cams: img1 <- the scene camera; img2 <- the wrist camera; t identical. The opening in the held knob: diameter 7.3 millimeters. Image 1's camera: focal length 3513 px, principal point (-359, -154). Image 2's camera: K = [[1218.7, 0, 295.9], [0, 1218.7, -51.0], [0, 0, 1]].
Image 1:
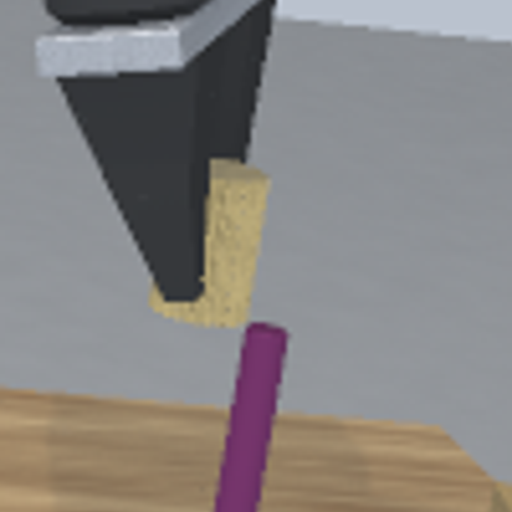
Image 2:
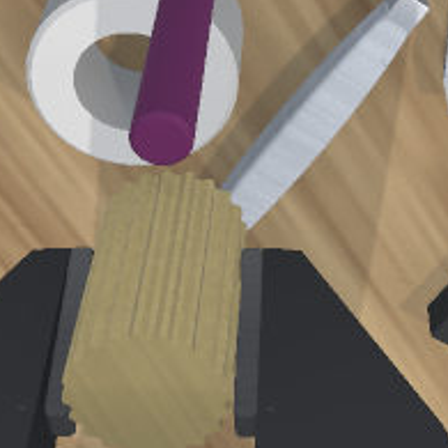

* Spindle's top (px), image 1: (267, 328)
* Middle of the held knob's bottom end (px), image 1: (197, 312)
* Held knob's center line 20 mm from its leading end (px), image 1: (216, 192)
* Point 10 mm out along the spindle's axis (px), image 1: (278, 269)
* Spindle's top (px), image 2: (160, 142)
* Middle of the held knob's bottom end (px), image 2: (175, 227)
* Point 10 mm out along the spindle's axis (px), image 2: (150, 201)
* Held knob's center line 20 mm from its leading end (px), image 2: (151, 365)
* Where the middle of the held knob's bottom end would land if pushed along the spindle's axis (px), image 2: (175, 225)
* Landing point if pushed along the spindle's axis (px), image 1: (197, 313)
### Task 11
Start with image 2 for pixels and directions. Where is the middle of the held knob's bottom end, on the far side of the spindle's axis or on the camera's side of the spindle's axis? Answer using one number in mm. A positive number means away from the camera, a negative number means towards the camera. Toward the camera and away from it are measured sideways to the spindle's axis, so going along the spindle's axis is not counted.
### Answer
+11
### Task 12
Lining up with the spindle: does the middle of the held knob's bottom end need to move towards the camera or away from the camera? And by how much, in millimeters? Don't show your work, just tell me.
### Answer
Towards, 11 mm
